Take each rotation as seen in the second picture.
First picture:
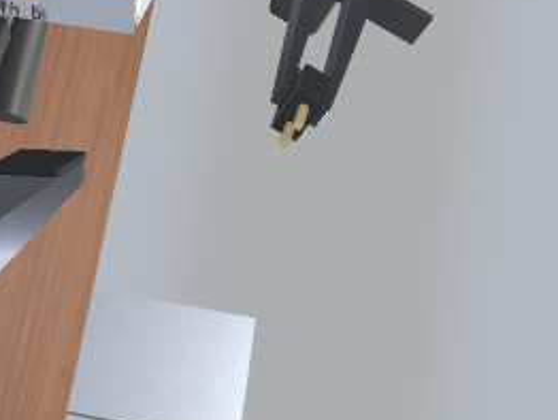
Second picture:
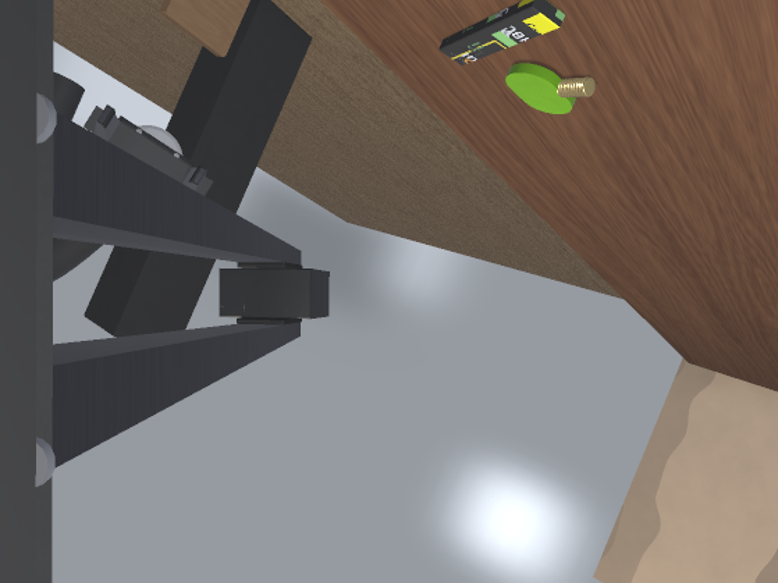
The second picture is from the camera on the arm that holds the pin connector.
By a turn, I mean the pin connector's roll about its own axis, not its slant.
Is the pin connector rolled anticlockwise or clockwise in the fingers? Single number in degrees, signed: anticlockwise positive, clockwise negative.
0
